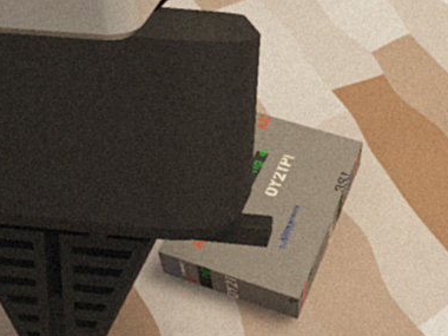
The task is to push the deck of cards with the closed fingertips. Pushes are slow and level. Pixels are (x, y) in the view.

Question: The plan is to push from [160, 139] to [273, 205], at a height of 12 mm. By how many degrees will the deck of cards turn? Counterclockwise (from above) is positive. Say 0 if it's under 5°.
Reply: 0
